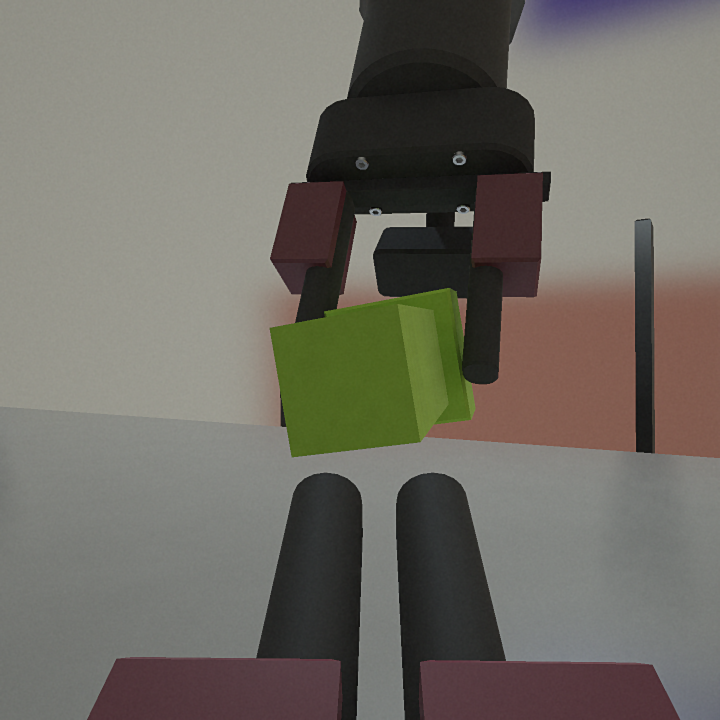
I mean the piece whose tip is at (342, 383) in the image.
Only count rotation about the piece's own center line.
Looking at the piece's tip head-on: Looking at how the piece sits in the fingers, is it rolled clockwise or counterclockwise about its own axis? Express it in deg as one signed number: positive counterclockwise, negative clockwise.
11

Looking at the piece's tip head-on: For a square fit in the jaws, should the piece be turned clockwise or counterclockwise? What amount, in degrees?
Clockwise, 11 deg

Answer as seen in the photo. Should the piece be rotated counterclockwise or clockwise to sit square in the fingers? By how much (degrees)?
Clockwise, 11 deg

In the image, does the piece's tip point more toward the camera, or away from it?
Toward

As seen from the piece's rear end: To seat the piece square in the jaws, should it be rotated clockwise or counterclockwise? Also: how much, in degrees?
Counterclockwise, 11 deg
